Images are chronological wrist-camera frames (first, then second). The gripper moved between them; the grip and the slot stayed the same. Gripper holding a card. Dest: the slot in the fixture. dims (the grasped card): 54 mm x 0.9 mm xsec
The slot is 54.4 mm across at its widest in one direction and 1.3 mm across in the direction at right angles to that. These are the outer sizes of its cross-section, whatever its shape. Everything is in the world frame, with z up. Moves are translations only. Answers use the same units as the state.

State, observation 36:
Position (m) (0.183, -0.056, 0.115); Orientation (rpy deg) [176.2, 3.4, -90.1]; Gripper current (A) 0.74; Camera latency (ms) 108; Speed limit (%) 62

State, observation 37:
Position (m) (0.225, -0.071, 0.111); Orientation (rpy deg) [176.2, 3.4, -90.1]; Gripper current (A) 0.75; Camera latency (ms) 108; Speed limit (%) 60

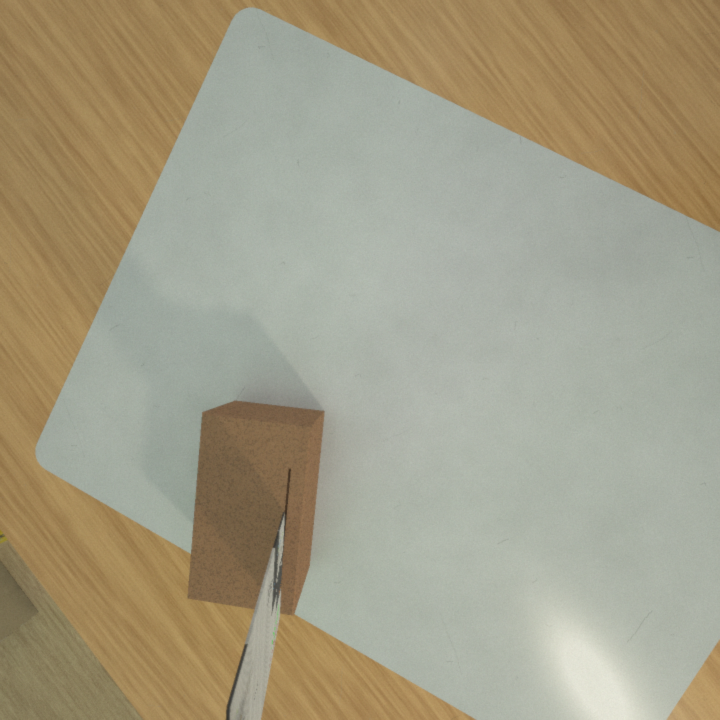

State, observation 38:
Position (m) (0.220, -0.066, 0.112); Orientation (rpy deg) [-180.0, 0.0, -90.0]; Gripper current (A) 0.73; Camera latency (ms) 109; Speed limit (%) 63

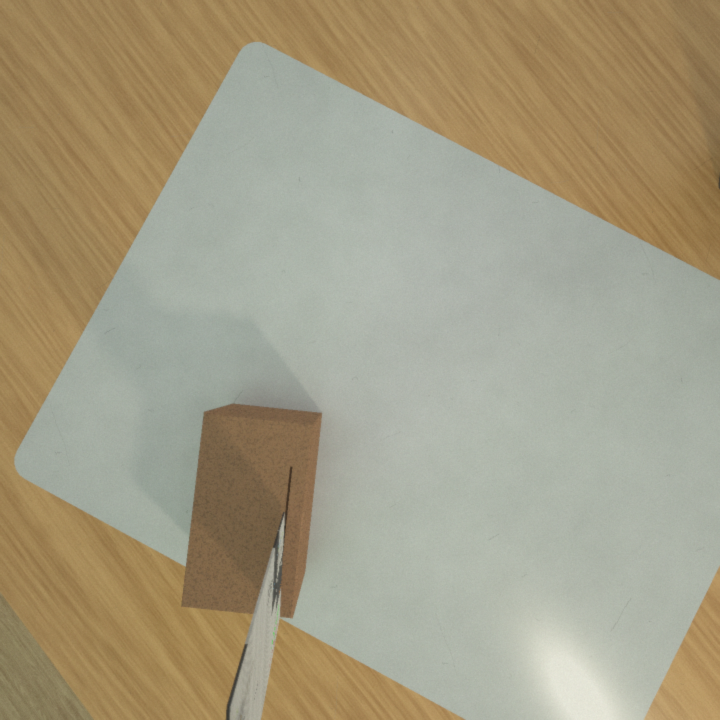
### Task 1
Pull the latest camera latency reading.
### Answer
109 ms

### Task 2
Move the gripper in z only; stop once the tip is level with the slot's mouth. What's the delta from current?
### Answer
(0.000, 0.000, -0.002)
